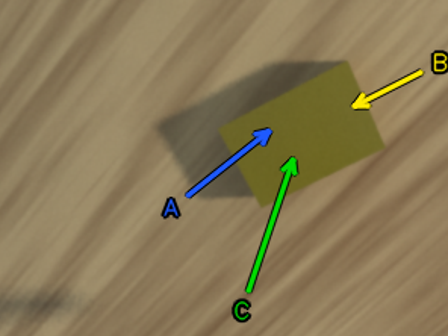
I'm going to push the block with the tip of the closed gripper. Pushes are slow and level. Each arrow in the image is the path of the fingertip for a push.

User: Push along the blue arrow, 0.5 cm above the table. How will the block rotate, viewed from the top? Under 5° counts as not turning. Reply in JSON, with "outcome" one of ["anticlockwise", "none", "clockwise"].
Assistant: {"outcome": "clockwise"}
